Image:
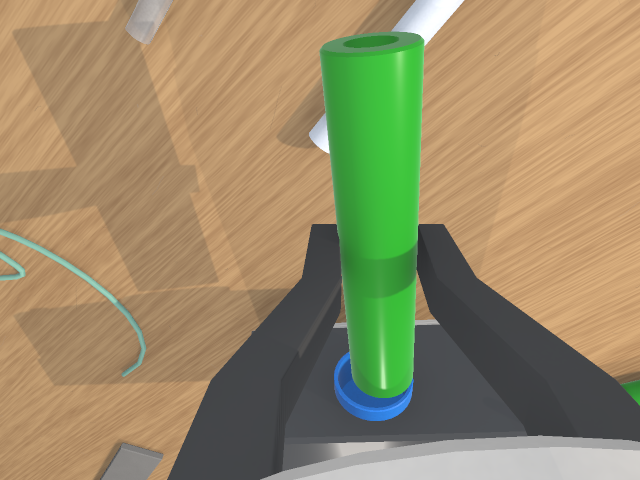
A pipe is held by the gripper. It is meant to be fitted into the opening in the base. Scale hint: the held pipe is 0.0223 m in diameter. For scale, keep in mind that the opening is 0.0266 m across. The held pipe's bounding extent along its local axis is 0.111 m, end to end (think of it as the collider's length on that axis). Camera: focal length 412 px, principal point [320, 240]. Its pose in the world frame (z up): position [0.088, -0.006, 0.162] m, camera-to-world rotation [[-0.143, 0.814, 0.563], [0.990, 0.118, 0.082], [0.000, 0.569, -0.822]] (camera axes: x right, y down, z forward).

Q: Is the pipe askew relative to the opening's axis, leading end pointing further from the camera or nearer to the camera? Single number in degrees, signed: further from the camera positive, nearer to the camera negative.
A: 0.8
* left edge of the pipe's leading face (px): [351, 369]
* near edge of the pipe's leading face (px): [381, 398]
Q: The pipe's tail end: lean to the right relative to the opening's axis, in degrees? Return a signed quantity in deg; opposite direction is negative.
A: -3.3
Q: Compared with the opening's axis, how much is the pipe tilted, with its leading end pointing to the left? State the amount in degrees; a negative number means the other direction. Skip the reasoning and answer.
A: -3.3
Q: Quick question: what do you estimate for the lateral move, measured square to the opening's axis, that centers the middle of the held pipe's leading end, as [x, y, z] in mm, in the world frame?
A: [0.6, -3.0, -0.7]
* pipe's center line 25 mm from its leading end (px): [380, 323]
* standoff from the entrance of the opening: 0.0034 m
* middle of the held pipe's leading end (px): [382, 371]
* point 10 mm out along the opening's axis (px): [373, 358]
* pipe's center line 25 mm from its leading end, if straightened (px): [384, 323]
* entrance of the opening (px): [373, 375]
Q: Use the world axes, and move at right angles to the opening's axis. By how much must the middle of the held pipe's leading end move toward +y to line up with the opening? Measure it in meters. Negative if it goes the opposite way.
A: -0.0030
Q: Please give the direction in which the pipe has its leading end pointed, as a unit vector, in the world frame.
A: [0.97, 0.25, -0.01]
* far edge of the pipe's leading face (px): [382, 347]
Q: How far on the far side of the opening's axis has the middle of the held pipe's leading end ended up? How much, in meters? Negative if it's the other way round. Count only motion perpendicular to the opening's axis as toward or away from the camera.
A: -0.0002
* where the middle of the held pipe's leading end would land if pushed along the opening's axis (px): [381, 377]
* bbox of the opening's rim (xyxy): [337, 347, 409, 407]
